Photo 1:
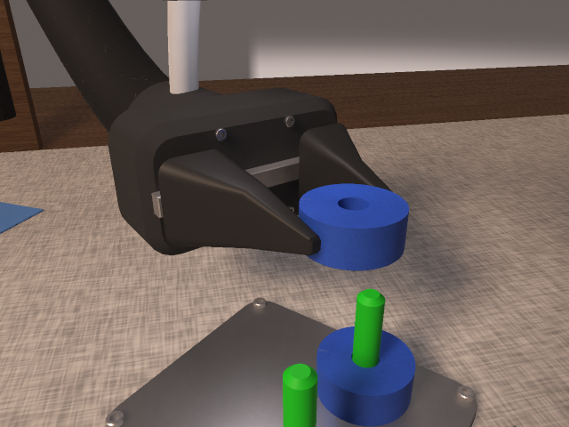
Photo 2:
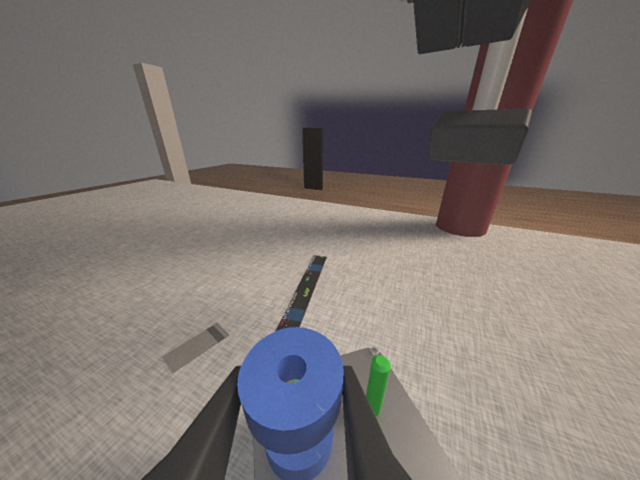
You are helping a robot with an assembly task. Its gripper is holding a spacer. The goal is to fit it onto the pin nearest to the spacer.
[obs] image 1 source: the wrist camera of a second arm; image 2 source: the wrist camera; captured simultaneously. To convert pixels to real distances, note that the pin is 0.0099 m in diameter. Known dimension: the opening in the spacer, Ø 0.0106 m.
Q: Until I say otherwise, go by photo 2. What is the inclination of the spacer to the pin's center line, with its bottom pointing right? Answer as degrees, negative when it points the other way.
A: 0.4
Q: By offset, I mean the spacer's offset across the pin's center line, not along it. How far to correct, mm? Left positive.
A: -1.1 mm
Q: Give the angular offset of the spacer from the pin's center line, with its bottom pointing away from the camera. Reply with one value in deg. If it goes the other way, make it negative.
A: 0.3
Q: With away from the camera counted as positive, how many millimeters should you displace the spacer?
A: 10.7 mm
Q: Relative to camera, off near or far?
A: Near
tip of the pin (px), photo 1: [371, 293]
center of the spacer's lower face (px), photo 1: [350, 243]
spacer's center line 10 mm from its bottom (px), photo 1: [352, 217]
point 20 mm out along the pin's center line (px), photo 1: [375, 243]
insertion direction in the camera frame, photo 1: [0.01, 0.90, 0.43]
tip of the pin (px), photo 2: [296, 388]
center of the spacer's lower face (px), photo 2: [294, 393]
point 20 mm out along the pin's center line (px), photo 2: [294, 359]
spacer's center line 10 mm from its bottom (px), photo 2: [292, 377]
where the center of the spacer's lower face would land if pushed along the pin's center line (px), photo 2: [295, 415]
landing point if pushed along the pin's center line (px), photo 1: [348, 280]
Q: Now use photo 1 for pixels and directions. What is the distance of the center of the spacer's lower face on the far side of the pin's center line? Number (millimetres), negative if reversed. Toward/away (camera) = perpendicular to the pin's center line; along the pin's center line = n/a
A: 6.7
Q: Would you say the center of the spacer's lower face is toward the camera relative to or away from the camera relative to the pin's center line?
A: away
